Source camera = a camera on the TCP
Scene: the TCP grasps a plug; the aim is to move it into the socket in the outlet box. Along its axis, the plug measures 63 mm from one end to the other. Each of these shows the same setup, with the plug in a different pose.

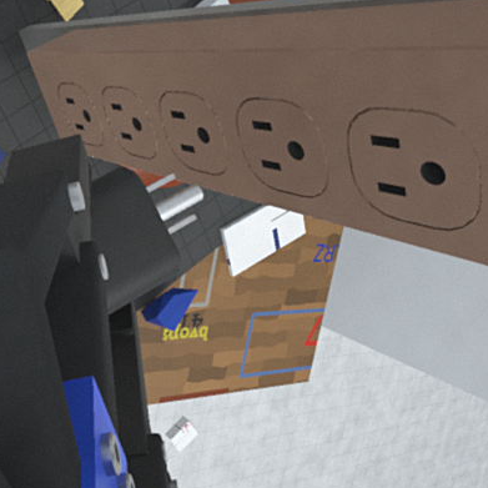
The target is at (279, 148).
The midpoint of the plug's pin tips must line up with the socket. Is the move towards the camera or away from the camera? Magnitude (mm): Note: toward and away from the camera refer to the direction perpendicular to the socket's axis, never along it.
Towards, 3.0 mm

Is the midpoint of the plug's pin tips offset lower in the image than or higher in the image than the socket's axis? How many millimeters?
Higher, 2.5 mm

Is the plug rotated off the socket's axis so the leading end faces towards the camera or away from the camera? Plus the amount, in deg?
Towards, 2°
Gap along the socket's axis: 30.6 mm

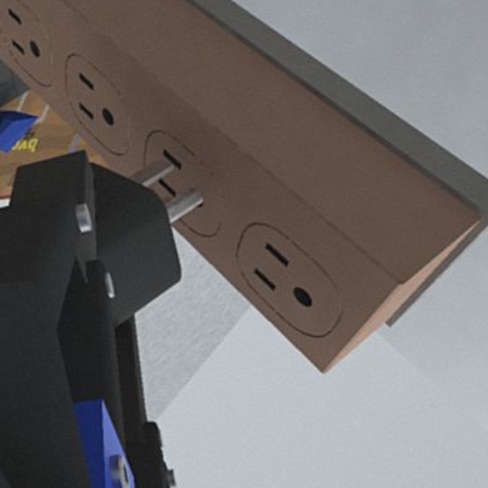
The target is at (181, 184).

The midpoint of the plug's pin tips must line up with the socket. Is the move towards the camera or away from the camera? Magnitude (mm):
Away, 5.6 mm

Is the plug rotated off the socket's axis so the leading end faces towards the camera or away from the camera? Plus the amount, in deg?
0°
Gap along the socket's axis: 3.2 mm

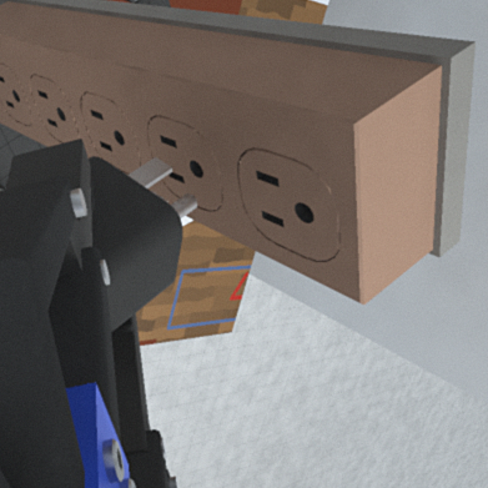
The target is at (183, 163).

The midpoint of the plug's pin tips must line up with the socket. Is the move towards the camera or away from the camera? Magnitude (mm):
Away, 8.6 mm

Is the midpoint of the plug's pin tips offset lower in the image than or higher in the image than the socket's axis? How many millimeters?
Lower, 5.2 mm

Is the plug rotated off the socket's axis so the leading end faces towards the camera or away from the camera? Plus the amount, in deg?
Away, 9°
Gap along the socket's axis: 11.3 mm

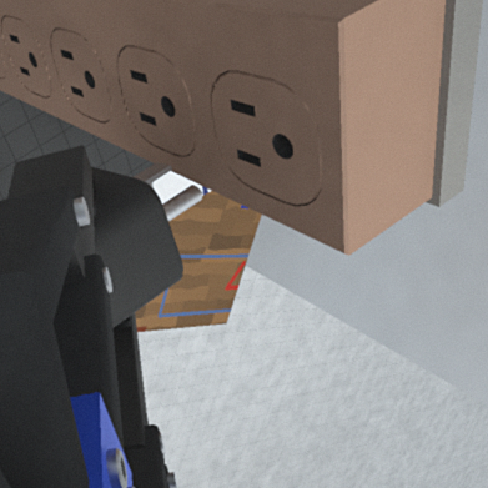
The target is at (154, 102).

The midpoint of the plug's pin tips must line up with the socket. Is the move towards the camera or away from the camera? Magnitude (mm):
Towards, 3.8 mm

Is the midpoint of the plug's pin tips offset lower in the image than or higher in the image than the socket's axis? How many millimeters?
Lower, 24.3 mm

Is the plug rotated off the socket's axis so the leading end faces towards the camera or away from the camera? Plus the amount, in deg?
Away, 2°
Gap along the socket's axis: 2.5 mm
